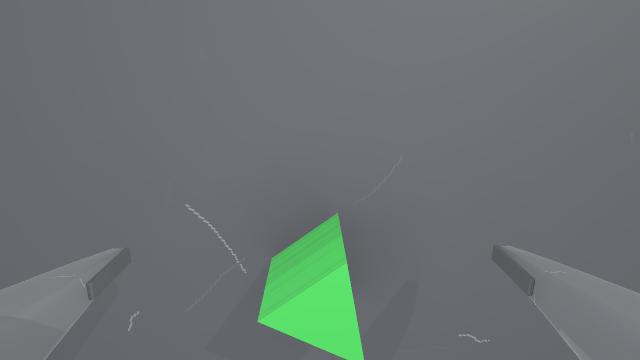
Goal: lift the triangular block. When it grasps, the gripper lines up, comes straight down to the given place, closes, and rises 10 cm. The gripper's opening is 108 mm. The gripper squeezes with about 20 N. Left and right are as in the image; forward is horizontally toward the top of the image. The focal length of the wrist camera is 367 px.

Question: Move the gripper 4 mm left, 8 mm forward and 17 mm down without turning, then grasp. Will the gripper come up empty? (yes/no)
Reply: yes

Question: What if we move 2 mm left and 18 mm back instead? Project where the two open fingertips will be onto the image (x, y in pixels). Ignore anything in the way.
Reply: (131, 307) and (477, 303)

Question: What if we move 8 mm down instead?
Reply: (142, 243) and (480, 240)
